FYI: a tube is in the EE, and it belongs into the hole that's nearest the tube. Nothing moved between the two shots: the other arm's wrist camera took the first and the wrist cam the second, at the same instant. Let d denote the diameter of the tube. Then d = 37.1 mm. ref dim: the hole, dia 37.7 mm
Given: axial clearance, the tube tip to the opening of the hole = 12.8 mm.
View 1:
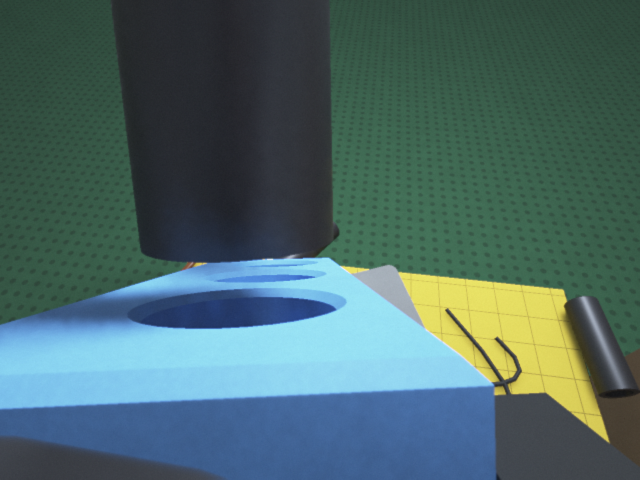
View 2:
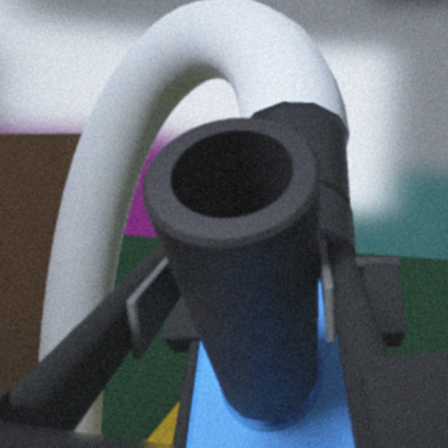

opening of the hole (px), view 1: (243, 302)
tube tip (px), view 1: (241, 239)
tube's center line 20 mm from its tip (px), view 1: (235, 136)
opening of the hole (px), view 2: (272, 372)
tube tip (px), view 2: (269, 366)
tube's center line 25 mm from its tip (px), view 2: (264, 338)
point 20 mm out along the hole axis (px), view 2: (267, 362)
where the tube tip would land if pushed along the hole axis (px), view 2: (272, 372)
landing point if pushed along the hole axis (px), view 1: (243, 302)
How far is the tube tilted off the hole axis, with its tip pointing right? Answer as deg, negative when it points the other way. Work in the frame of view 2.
0
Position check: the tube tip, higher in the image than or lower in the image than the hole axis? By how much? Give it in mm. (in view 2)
0.2 mm lower
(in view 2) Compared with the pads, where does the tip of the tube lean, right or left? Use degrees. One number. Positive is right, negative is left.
-1
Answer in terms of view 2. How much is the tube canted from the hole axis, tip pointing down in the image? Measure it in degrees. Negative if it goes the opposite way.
10
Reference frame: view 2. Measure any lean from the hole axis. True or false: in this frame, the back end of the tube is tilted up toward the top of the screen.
True
